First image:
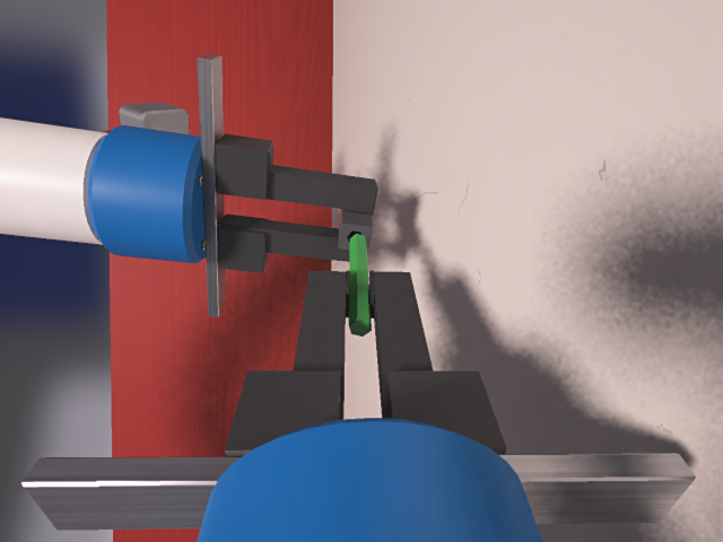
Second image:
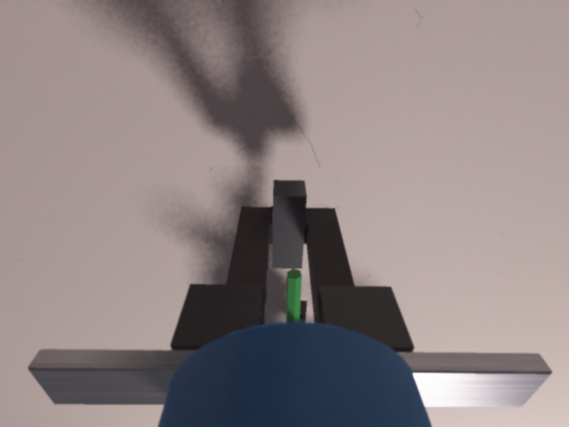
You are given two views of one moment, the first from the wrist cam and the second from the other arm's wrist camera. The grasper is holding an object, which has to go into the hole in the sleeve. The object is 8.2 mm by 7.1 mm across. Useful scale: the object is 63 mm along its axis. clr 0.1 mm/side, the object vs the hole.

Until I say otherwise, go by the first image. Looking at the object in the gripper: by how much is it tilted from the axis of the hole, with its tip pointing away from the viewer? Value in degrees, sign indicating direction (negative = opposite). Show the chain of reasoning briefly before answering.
If it were straight, the object would be seen about 28° from end-on
It's seen about 28° from end-on
Its rear end leans 28 - 28 = 0°
So: 0
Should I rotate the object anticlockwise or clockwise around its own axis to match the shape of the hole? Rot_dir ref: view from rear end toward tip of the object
anticlockwise
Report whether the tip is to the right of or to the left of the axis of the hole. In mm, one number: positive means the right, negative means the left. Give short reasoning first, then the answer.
Tip at (358, 240), hole at (355, 238)
Gap along the axis ≈ 10.5 mm
Pushed straight in, it lands at (357, 230)
Its miss has a component of 2.8 px to the right
Scale that way ≈ 2.04 px/mm
Offset = 2.8 / 2.04 = 1.4 mm
So: 1.4
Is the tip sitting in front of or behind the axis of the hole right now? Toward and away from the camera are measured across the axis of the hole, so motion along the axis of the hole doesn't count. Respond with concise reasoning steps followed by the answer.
The first image: tip at (358, 240), hole at (355, 238)
The second image: tip at (294, 273), hole at (287, 258)
Let g be the gap along the axis, d the offset away from the first image's camera, and s the offset to the right in the first image
s ≈ 1.4 mm
In the first image it looks 1.4 mm out along the axis: 0.47 g + 0.88 d - 0.01 s = 1.4
In the second image it looks 7.6 mm out along the axis: 0.77 g - 0.1 d - 0.63 s = 7.6
Solving: g = 10.5 mm, d = -4.0 mm
So: in front
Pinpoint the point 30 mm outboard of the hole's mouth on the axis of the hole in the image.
(356, 270)
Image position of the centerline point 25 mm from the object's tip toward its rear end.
(358, 269)
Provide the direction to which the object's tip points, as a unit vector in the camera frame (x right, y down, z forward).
[-0.02, -0.53, 0.85]
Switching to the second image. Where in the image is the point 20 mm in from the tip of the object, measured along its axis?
(293, 301)
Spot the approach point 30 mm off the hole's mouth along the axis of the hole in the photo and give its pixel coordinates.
(285, 300)
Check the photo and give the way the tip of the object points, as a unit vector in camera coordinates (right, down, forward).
[0.01, -0.86, -0.51]
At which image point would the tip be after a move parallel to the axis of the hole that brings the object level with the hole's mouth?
(295, 257)
